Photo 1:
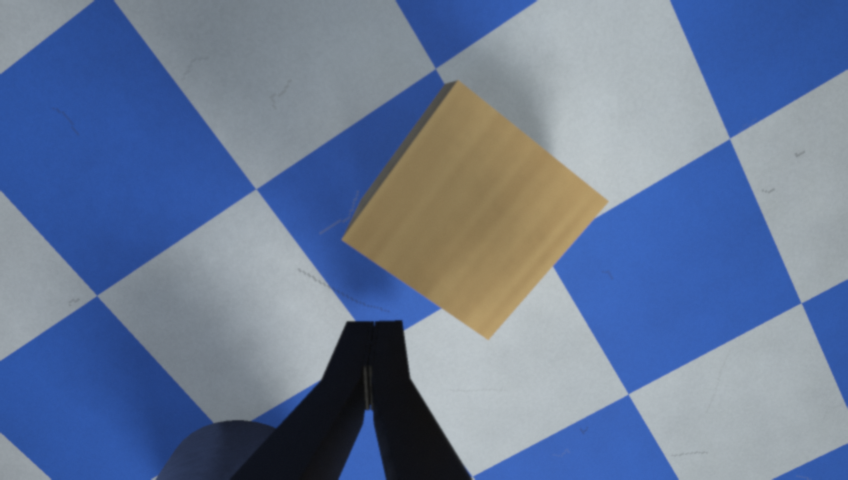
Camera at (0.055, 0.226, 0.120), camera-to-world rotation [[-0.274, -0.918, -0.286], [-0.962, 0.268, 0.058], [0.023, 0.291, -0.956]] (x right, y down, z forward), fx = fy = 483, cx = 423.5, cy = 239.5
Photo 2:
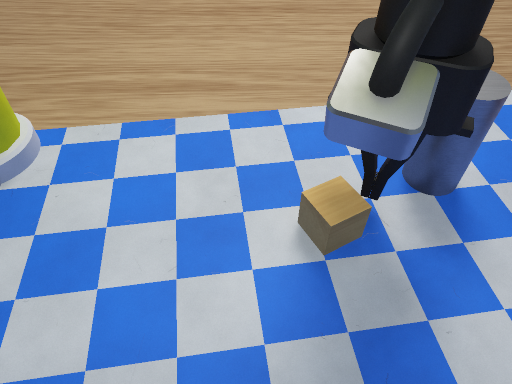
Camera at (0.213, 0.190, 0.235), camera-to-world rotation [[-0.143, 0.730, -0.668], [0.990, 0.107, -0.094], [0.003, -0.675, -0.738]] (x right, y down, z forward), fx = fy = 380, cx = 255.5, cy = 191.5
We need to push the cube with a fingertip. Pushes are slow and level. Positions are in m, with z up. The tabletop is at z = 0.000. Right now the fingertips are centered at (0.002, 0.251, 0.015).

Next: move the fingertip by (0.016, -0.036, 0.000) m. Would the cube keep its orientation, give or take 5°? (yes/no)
no

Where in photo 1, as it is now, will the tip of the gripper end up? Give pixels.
(504, 238)
